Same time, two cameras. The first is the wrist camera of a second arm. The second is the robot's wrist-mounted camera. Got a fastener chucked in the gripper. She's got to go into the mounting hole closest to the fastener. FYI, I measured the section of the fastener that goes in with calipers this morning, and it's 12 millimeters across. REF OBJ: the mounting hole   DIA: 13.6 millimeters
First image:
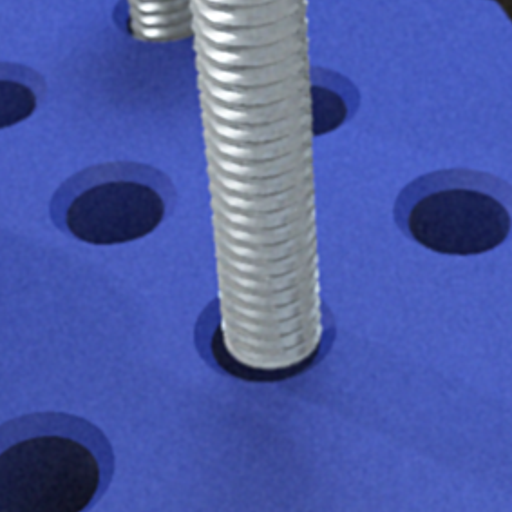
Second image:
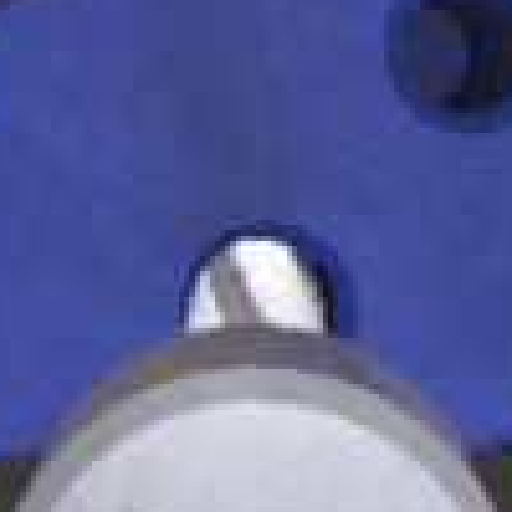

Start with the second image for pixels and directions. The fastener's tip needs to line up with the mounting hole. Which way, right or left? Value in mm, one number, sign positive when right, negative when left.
+1.3
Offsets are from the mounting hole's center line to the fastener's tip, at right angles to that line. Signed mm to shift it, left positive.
-1.3 mm
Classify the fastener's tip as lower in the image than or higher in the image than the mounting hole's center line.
Higher
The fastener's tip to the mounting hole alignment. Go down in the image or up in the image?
Down
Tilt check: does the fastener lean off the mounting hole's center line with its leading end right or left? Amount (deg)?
0°
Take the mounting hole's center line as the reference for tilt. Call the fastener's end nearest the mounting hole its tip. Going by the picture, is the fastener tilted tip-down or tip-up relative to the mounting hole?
tip-up
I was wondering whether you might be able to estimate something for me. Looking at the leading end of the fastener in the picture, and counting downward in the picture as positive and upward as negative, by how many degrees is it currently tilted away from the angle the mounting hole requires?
-2°
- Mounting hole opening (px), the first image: x=264, y=330
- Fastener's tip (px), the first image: x=272, y=337
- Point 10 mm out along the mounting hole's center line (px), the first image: x=259, y=270
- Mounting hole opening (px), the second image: x=269, y=311
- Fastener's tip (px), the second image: x=255, y=298
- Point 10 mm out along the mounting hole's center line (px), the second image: x=270, y=329
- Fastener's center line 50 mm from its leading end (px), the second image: x=255, y=441
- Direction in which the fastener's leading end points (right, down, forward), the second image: [0.00, 0.00, 1.00]
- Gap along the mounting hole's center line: 0.3 mm
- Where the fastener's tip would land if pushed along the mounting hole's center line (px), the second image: x=255, y=298
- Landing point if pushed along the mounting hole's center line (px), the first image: x=272, y=339
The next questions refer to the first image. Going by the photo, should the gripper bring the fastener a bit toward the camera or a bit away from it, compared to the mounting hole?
A bit away from the camera, 1.6 mm.
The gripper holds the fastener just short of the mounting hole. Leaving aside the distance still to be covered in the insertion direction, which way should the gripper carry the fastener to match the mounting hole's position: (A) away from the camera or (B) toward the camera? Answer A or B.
A
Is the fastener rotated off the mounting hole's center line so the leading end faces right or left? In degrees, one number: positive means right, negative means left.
0
